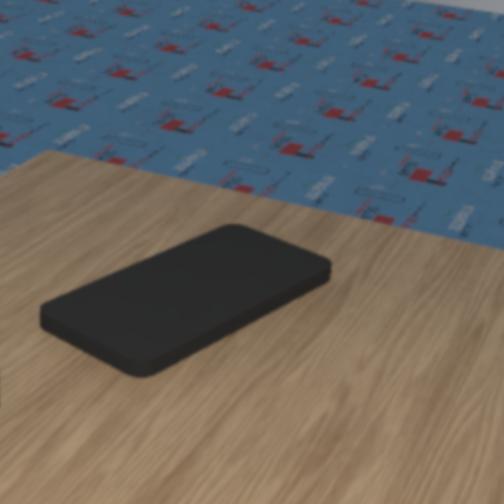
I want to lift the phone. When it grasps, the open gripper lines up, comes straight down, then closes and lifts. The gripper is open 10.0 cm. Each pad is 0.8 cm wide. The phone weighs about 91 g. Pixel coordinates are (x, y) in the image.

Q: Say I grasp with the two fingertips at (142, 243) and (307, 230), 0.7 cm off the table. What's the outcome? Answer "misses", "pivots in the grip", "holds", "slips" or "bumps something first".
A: slips
